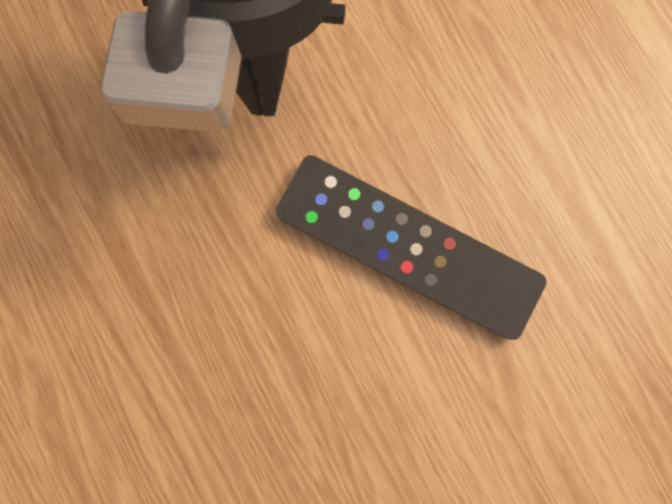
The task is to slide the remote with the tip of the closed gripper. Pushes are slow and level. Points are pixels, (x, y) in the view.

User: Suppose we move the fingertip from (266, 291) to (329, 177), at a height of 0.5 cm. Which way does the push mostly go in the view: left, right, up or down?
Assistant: up

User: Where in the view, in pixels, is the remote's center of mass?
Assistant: (410, 247)

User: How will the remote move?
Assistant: It slides, and turns clockwise by about 25° (seen from above).
